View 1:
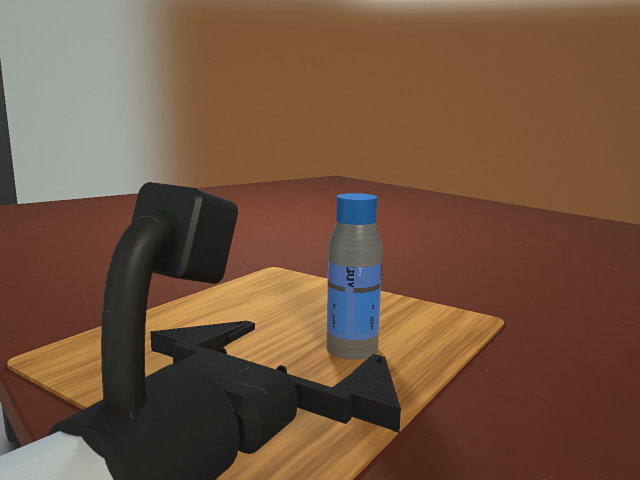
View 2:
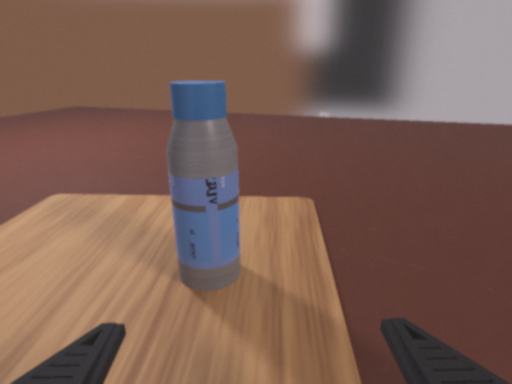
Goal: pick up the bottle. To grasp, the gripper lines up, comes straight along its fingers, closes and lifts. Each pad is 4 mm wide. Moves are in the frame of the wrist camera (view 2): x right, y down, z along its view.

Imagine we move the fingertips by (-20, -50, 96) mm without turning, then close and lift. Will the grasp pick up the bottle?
Yes
